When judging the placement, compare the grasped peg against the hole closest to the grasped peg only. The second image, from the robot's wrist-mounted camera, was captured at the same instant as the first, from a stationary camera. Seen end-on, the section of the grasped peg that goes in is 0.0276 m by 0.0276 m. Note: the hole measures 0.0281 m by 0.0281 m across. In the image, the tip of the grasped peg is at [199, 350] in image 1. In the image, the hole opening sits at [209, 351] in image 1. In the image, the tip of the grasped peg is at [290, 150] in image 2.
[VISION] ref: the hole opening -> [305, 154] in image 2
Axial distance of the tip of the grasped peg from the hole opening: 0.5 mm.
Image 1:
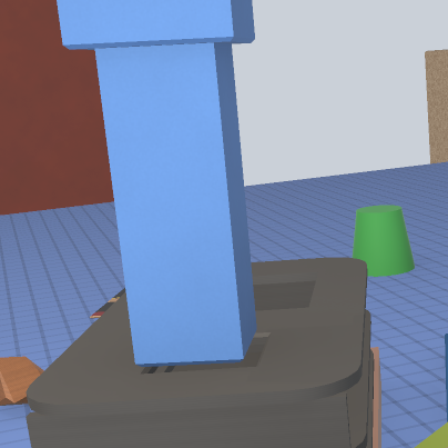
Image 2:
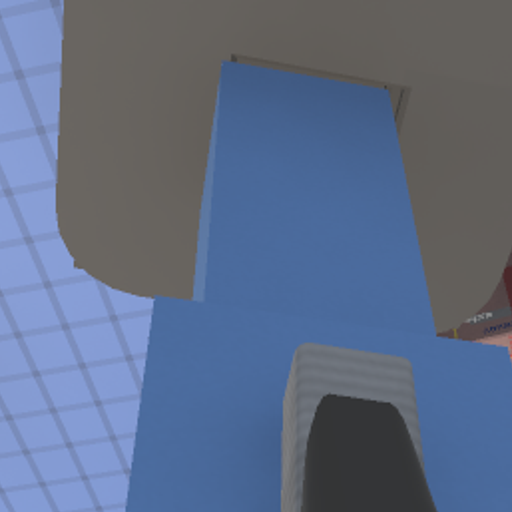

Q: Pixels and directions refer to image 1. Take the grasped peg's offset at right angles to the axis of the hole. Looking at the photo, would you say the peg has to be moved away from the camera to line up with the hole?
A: No
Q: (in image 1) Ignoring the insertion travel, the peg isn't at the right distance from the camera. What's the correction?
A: Bring it closer to the camera.
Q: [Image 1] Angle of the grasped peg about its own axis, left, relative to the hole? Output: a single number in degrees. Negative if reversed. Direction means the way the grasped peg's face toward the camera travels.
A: 0
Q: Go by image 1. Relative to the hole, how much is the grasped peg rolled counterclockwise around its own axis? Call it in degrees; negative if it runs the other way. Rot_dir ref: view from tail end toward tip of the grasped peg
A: 0
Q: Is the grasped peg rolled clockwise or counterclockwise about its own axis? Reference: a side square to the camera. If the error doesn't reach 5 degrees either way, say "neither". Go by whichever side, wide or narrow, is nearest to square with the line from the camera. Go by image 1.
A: Clockwise
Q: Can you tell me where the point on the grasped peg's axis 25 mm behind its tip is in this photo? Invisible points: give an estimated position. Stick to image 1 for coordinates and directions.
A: [189, 258]
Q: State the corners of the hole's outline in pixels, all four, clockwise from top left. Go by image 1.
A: [168, 339], [267, 333], [255, 365], [144, 372]
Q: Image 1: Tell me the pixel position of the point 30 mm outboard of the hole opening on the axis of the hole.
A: [195, 241]
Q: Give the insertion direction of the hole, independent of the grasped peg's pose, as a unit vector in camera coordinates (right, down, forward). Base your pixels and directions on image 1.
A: [0.07, 0.95, 0.30]
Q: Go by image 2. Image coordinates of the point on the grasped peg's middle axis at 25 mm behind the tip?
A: [293, 224]
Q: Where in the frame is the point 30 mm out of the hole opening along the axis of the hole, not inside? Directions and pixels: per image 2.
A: [306, 246]
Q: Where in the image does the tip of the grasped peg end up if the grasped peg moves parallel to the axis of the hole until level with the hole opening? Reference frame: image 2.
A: [290, 148]
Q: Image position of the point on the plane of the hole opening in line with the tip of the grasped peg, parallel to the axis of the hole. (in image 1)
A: [199, 351]
